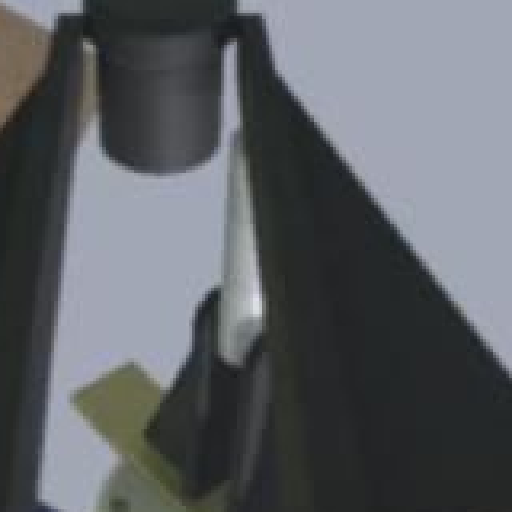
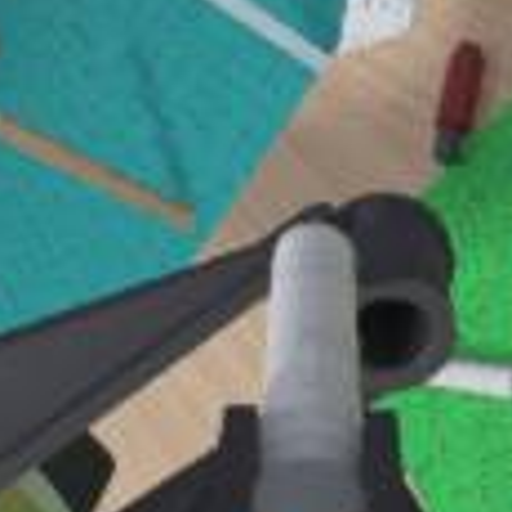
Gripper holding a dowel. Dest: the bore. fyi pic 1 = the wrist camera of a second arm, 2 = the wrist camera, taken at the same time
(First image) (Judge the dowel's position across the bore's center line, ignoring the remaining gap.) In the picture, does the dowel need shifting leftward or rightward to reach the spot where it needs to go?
It needs shifting leftward.
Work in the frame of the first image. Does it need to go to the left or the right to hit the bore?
left
